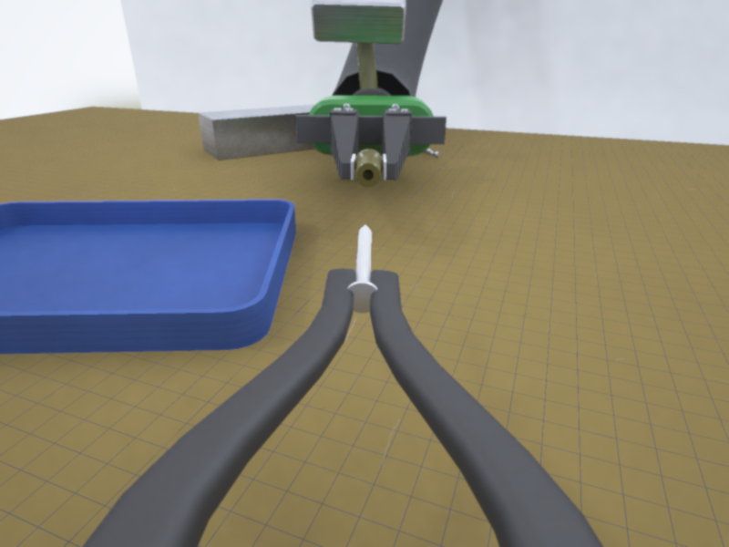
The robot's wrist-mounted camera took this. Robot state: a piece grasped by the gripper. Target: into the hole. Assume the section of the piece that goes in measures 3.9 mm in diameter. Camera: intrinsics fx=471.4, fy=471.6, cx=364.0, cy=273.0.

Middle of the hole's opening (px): (368, 174)
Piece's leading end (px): (365, 225)
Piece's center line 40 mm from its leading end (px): (362, 286)
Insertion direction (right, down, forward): [0.02, -0.43, 0.90]
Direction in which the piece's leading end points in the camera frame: [0.02, -0.47, 0.88]
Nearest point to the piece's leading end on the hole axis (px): (365, 222)
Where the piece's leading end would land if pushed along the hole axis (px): (368, 177)
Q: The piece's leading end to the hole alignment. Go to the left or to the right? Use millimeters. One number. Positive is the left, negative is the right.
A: 0
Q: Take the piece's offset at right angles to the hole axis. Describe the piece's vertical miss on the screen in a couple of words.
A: Too far down
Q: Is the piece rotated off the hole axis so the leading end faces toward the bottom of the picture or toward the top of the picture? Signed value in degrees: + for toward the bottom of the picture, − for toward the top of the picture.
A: -3
